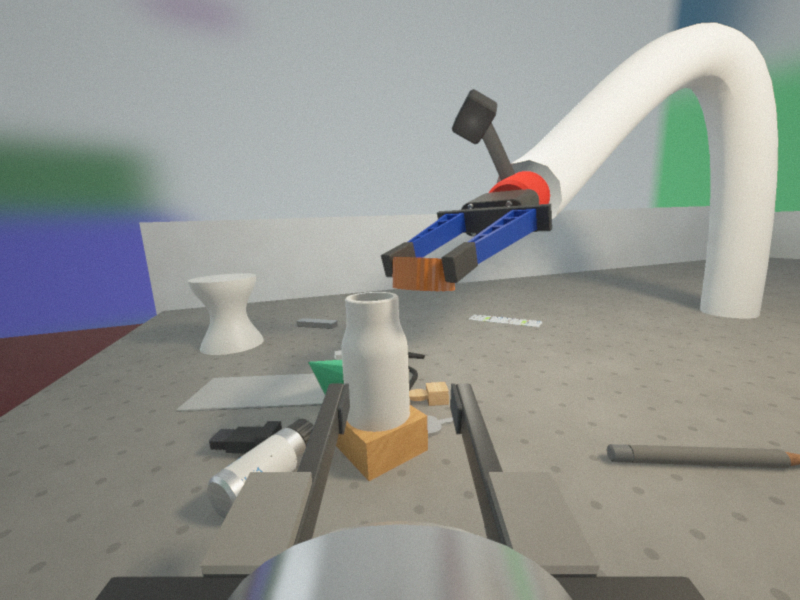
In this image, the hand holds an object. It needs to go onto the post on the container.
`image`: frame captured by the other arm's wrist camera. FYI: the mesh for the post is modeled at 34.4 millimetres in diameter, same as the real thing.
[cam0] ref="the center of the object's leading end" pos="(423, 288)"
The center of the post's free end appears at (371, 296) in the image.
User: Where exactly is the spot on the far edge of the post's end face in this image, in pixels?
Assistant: (373, 292)
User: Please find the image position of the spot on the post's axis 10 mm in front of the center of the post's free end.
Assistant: (370, 281)
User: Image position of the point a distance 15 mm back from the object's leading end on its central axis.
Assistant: (424, 265)
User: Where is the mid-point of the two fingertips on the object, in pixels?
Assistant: (415, 268)
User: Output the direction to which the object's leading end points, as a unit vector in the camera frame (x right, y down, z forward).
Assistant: [-0.04, 0.99, 0.11]
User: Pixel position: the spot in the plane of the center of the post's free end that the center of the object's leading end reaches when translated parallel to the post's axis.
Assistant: (423, 293)
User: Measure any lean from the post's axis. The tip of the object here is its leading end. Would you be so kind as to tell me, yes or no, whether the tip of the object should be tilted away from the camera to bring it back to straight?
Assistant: Yes
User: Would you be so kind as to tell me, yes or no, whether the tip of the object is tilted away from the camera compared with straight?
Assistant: No
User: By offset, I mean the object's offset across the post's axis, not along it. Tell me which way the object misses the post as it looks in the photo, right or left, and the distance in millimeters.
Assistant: Right, 34 millimeters
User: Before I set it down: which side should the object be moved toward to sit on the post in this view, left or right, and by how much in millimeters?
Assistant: Left, 34 millimeters
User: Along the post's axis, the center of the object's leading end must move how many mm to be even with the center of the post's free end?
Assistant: 4 mm
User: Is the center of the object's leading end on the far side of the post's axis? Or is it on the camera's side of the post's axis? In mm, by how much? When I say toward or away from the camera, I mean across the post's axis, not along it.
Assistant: Hard to tell from this view: probably between 2 mm to the camera's side and 12 mm to the far side. A closer look or another angle would help.
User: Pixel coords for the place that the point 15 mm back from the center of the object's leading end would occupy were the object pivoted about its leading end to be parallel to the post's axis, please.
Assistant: (422, 265)
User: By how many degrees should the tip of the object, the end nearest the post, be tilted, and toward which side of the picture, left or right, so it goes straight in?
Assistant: 4° to the right
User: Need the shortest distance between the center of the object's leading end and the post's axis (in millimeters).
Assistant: 34 mm
